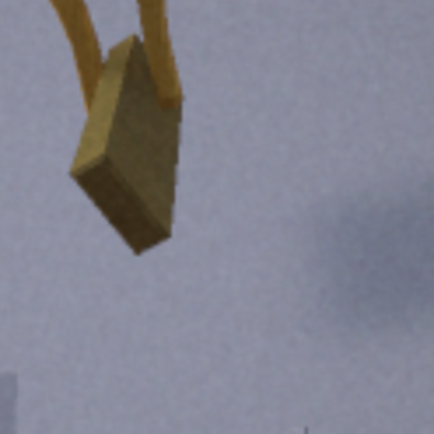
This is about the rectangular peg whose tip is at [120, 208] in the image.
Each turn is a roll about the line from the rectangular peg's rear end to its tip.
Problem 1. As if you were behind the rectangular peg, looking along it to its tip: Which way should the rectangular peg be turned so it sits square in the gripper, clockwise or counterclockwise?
counterclockwise

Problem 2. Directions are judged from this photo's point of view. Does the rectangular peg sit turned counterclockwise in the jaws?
yes

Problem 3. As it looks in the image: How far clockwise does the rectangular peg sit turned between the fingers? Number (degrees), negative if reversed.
-20
